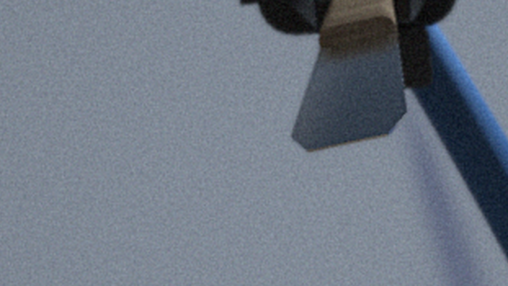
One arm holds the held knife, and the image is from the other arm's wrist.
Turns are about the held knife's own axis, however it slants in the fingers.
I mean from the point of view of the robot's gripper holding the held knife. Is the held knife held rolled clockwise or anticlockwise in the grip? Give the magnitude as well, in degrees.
Clockwise, 10°
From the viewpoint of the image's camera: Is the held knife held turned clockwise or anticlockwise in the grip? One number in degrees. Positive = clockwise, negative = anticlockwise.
-10
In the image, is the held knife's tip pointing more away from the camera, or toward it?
Toward
